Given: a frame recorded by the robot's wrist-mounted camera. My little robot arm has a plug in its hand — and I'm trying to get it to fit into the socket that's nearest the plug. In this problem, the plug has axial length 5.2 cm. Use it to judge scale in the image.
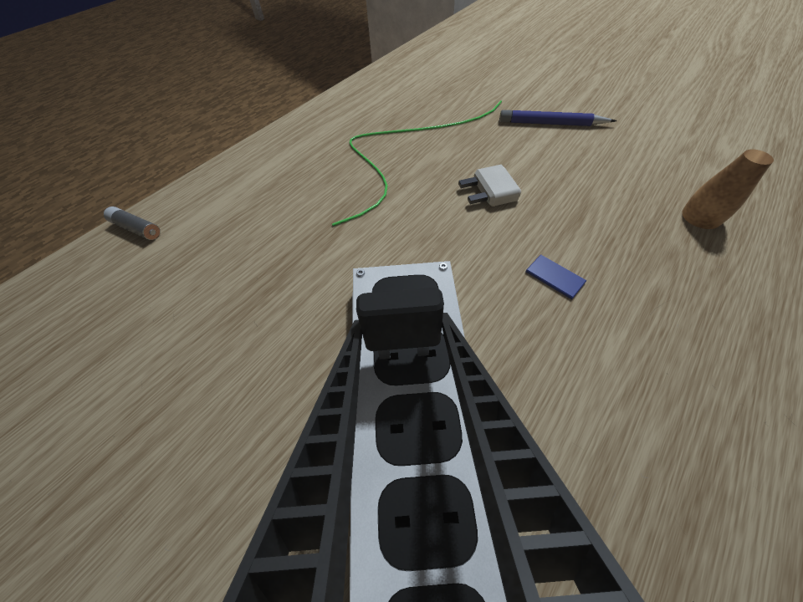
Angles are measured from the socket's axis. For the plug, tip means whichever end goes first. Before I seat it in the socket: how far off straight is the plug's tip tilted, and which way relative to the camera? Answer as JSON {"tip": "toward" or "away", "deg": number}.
{"tip": "toward", "deg": 5}
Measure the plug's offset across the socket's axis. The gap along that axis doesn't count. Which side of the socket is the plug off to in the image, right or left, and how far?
Left, 4.2 mm
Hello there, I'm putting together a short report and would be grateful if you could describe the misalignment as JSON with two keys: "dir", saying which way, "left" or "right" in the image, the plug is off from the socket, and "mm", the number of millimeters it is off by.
{"dir": "left", "mm": 4.2}
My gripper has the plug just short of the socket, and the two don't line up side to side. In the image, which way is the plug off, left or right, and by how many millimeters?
Left, 4.2 mm
